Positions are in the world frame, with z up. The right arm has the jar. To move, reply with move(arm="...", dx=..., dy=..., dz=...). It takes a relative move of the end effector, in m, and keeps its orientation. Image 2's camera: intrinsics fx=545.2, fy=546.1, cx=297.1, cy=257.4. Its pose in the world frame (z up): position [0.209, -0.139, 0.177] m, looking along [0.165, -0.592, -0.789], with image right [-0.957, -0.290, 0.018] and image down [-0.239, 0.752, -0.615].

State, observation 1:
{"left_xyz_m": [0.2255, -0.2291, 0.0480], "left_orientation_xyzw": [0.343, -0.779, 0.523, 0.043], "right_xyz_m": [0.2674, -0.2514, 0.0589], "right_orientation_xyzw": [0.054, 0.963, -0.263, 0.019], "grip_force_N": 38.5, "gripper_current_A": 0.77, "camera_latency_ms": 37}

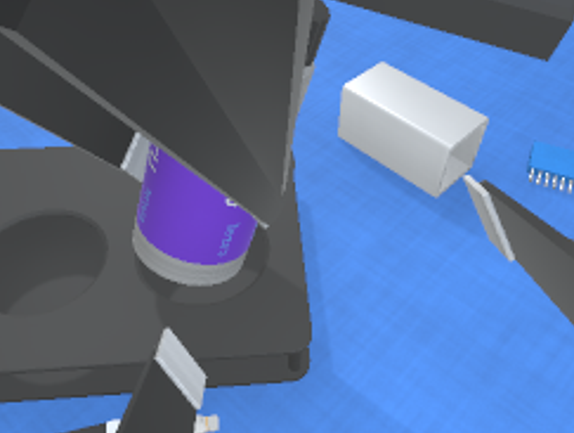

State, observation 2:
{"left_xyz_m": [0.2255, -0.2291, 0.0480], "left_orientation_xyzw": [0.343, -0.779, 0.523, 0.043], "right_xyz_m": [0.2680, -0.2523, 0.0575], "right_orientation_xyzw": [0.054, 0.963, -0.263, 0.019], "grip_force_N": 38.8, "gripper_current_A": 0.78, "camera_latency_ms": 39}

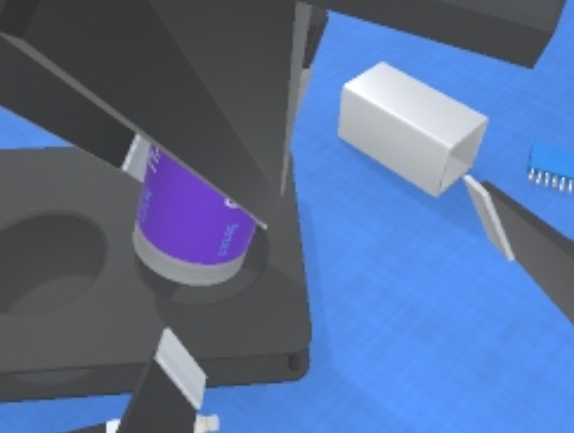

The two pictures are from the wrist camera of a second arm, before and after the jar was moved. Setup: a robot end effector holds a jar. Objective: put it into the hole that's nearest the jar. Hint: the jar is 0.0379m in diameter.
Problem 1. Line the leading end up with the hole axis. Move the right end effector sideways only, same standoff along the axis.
move(arm="right", dx=-0.0016, dy=-0.0063, dz=0.0000)

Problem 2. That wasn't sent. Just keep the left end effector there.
move(arm="left", dx=0.0000, dy=0.0000, dz=0.0000)

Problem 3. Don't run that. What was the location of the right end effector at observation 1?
[0.2674, -0.2514, 0.0589]
